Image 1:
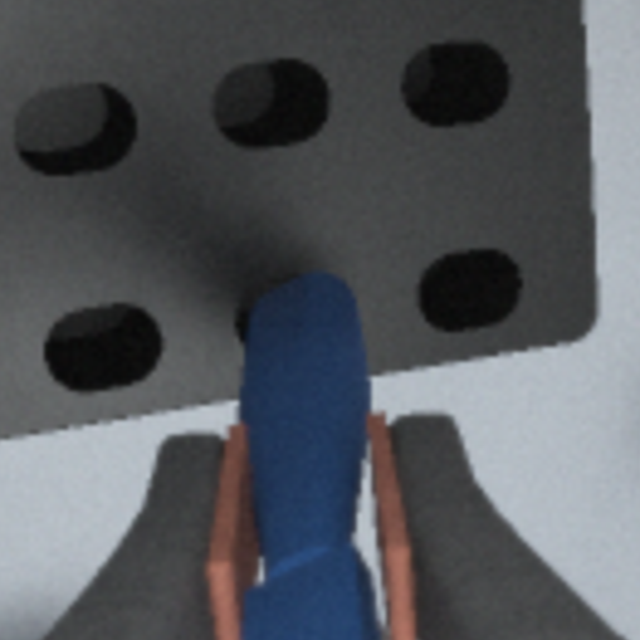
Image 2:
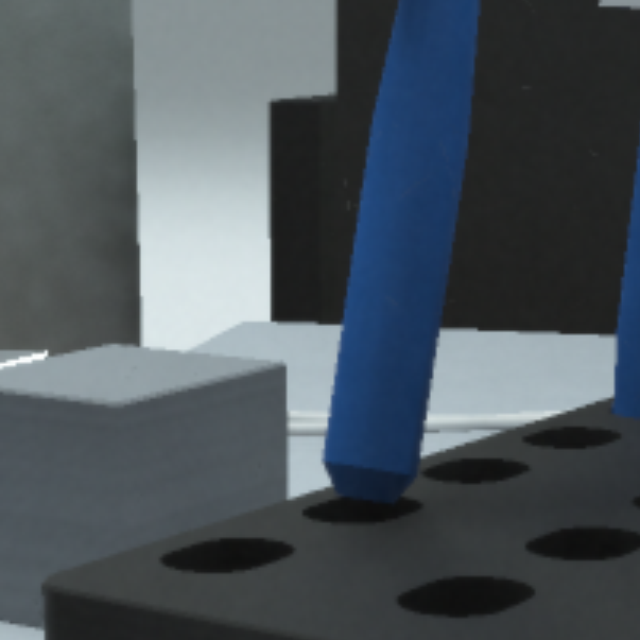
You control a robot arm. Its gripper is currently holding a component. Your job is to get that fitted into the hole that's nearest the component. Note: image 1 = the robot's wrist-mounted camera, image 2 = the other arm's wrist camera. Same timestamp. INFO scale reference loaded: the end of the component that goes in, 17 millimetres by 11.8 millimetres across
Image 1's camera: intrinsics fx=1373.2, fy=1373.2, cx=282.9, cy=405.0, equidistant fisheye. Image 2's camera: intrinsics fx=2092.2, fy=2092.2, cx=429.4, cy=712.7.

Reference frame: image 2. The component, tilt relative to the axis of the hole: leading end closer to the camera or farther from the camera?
closer
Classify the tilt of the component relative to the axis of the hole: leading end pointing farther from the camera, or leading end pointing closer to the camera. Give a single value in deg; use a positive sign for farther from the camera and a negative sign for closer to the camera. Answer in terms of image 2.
-13
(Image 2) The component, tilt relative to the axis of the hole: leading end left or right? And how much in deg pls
8° left
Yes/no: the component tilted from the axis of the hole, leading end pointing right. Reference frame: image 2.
no
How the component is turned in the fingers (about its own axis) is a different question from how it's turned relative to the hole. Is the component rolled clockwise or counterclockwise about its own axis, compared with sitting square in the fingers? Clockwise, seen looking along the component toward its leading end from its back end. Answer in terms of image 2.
counterclockwise
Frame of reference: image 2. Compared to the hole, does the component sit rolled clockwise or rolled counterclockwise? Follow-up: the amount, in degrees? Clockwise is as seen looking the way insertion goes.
22° counterclockwise
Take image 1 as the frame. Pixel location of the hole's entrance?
[292, 317]
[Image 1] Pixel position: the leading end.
[303, 310]
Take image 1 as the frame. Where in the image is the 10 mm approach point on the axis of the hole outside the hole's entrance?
[310, 333]
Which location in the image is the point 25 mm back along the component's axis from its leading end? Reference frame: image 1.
[303, 356]
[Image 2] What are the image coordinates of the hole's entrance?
[362, 508]
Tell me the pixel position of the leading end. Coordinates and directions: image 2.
[365, 499]
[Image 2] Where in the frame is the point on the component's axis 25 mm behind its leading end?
[394, 308]
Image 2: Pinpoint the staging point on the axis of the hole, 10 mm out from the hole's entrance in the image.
[363, 434]
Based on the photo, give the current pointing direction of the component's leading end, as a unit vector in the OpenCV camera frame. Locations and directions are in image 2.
[-0.15, 0.98, 0.09]
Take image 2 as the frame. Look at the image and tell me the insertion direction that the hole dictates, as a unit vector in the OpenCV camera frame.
[-0.01, 0.95, 0.32]
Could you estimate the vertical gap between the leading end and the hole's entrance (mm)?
1.7
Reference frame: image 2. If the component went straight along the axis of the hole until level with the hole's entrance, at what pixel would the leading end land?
[365, 512]
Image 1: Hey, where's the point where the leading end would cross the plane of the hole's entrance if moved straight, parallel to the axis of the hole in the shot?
[300, 308]
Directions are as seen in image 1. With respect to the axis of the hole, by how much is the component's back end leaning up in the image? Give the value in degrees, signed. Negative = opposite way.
-1
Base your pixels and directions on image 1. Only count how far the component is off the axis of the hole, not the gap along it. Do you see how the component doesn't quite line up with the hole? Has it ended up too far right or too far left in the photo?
It's ended up too far right.
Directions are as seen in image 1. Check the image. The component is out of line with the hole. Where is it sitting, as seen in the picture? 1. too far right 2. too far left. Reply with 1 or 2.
1
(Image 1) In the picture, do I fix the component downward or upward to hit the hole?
Fix it downward in the picture.
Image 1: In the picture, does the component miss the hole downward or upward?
It misses upward in the picture.
